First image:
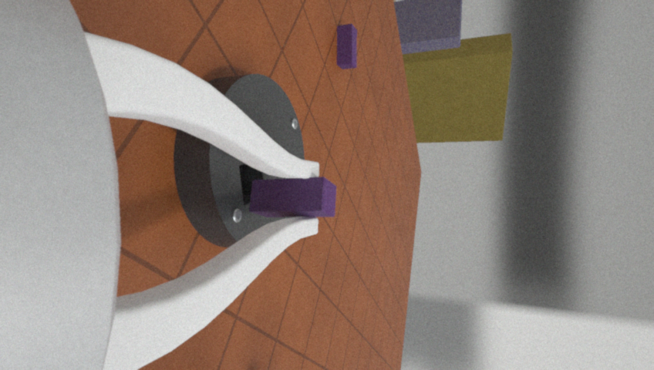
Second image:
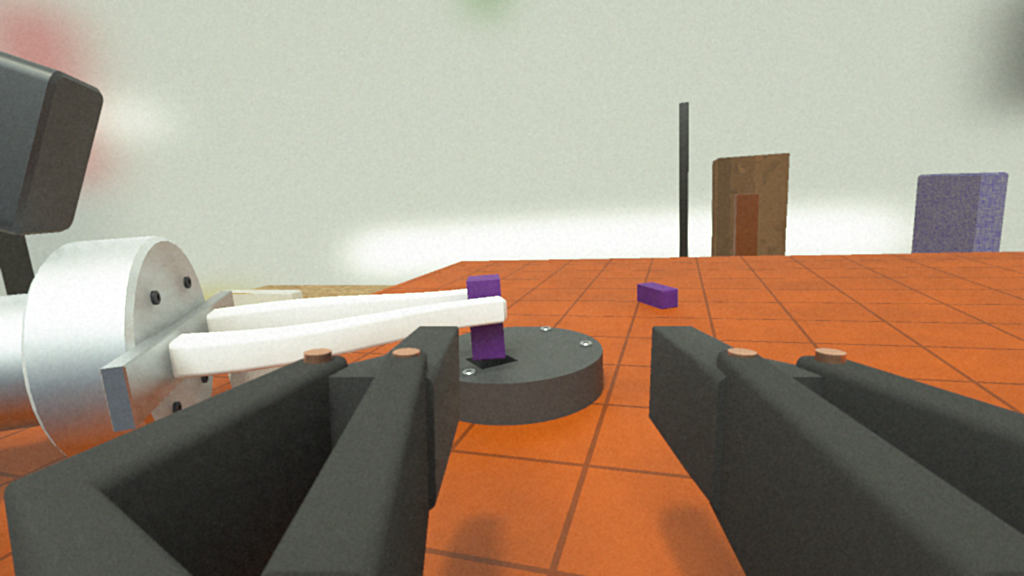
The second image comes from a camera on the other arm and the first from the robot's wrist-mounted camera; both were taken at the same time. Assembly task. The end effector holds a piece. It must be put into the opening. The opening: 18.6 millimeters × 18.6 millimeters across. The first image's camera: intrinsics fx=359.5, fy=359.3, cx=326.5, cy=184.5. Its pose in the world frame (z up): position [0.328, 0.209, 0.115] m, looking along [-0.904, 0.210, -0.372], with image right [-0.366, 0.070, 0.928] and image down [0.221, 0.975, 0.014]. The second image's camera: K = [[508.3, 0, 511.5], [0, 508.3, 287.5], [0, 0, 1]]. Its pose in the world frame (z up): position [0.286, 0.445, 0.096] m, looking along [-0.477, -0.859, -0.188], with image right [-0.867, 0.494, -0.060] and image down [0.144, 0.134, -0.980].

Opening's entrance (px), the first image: [252, 181]
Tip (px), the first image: [258, 199]
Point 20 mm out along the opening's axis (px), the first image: [290, 181]
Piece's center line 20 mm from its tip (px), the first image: [297, 198]
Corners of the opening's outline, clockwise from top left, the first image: [238, 165], [261, 159], [265, 195], [243, 205]
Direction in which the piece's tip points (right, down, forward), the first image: [-0.93, 0.04, 0.37]
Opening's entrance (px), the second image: [491, 359]
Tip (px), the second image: [489, 355]
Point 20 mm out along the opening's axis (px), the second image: [488, 318]
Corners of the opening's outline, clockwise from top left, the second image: [464, 358], [499, 350], [518, 360], [482, 369]
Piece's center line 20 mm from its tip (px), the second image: [486, 312]
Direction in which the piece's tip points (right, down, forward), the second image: [0.07, 0.99, 0.14]
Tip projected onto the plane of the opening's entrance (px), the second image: [490, 366]
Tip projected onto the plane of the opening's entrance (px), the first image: [249, 198]
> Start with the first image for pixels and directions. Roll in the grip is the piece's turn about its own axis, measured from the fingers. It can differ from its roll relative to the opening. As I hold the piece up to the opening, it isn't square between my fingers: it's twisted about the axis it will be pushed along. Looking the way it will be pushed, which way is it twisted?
Clockwise
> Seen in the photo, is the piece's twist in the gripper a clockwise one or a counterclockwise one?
It's a clockwise twist.
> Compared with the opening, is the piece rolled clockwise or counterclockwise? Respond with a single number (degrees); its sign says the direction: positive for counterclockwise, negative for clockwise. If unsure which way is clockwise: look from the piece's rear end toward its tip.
-27
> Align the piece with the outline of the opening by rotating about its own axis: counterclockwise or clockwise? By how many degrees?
Counterclockwise, 27 degrees
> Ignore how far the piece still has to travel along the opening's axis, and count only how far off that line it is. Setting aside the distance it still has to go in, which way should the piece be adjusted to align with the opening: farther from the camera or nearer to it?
Farther
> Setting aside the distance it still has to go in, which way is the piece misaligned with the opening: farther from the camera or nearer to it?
Nearer
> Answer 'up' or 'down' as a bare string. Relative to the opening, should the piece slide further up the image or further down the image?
up
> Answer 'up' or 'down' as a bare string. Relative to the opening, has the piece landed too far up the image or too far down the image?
down
